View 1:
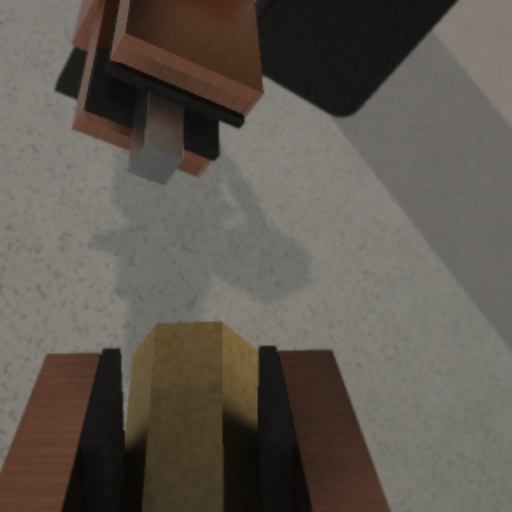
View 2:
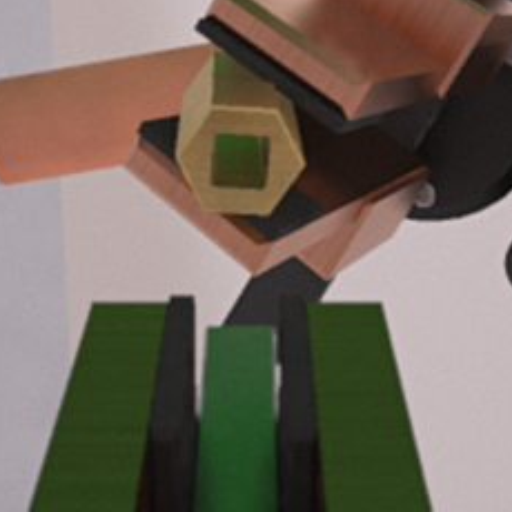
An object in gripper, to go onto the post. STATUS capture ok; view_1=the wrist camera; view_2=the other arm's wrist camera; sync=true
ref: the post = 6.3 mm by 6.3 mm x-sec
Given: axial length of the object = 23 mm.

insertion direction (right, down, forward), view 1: [0.01, -0.66, 0.75]
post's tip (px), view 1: (154, 165)
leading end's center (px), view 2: (240, 161)
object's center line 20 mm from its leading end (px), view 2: (238, 104)
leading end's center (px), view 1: (195, 350)
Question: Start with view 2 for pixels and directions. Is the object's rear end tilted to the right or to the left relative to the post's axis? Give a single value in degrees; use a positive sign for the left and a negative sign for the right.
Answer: 2
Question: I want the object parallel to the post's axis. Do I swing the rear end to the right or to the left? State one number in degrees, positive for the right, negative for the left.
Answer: 2
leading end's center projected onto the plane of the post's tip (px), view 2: (236, 284)
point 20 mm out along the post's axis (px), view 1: (146, 277)
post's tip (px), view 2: (240, 357)
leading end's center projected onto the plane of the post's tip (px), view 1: (196, 183)
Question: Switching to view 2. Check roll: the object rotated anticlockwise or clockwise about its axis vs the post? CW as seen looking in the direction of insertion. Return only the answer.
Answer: anticlockwise
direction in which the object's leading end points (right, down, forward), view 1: [0.02, -0.68, 0.73]
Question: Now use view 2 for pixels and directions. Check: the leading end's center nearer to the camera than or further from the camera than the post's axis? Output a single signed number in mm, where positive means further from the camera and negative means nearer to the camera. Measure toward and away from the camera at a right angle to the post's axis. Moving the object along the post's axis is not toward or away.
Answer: -7.2
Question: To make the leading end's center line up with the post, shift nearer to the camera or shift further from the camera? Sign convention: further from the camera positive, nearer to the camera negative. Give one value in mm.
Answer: 7.2
